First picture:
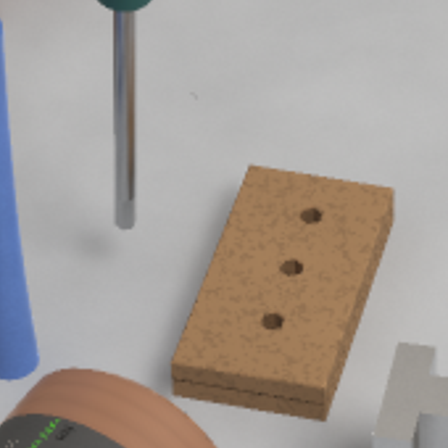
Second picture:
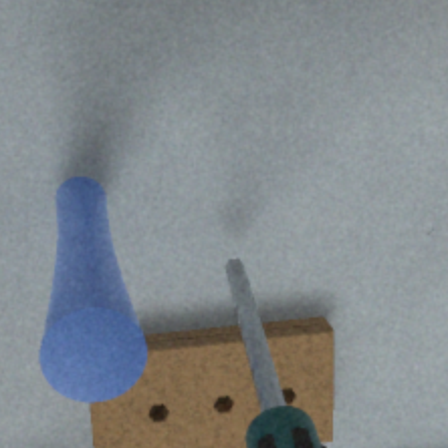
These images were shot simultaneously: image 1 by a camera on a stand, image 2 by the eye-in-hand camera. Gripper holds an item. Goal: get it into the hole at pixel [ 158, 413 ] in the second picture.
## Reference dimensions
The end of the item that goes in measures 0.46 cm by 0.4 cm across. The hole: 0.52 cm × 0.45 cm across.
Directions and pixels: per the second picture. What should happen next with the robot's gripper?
Swing the item's back end 6° right and 4° to the near side, pivoting on its tip. Twist it 3° clockwise, as seen from its back end. Shift the item 29 mm left and 31 mm to the far side. Then push it straight in.
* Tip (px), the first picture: (125, 223)
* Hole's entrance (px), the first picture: (271, 320)
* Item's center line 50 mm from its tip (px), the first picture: (124, 64)
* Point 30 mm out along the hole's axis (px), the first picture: (266, 218)
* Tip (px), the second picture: (234, 265)
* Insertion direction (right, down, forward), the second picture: [-0.29, -0.31, 0.90]
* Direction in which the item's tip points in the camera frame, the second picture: [-0.22, -0.41, 0.89]
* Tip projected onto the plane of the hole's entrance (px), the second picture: (233, 264)
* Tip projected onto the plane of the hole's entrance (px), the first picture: (126, 227)

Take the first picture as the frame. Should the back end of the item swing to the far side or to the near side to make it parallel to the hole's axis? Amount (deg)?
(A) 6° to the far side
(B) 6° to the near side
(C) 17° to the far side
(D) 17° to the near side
A

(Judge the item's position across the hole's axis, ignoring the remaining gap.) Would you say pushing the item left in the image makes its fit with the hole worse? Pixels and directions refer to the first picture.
Yes
